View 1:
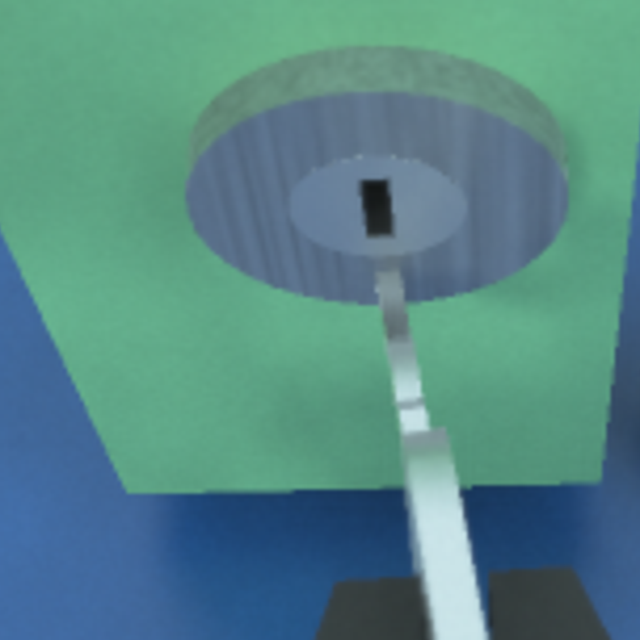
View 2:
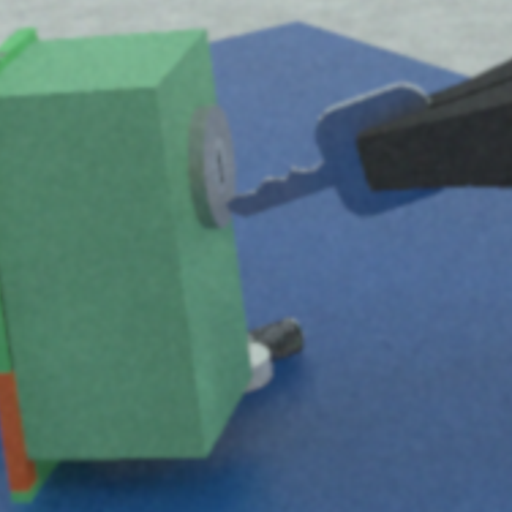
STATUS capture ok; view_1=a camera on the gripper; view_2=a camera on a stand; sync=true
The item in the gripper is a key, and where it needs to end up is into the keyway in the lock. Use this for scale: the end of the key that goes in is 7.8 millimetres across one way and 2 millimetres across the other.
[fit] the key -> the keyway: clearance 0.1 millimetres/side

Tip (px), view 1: [388, 281]
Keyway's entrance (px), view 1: [377, 208]
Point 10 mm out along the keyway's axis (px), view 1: [376, 320]
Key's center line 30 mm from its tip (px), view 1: [437, 568]
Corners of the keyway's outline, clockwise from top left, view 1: [358, 179], [388, 178], [395, 236], [366, 237]
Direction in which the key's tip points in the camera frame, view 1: [-0.12, -0.75, 0.65]
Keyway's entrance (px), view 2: [220, 166]
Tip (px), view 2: [227, 206]
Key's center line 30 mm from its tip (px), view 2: [347, 163]
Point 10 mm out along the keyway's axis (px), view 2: [261, 164]
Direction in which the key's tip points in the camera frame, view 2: [-0.88, 0.35, 0.33]
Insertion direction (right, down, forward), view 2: [-0.91, 0.06, 0.41]
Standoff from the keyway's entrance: 0.5 mm
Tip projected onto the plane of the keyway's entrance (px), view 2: [225, 206]
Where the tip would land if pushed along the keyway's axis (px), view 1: [388, 275]

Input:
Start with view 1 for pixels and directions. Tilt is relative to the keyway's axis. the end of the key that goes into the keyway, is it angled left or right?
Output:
left

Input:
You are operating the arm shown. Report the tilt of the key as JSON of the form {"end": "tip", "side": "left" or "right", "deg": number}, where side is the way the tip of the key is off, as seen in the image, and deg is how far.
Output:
{"end": "tip", "side": "left", "deg": 7}

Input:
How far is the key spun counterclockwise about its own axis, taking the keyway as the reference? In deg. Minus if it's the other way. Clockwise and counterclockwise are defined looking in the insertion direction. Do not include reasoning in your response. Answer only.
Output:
0

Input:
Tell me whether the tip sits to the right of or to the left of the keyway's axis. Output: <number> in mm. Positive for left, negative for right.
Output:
-0.9

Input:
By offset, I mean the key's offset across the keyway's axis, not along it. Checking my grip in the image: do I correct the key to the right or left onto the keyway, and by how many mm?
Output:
Left, 0.9 mm

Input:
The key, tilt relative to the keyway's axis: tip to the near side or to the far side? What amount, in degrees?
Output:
Far side, 16°

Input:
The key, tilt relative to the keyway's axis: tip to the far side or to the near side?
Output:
Far side

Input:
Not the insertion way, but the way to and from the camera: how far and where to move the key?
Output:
10.0 mm closer to the camera

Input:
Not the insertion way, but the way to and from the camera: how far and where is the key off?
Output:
10.0 mm too far from the camera
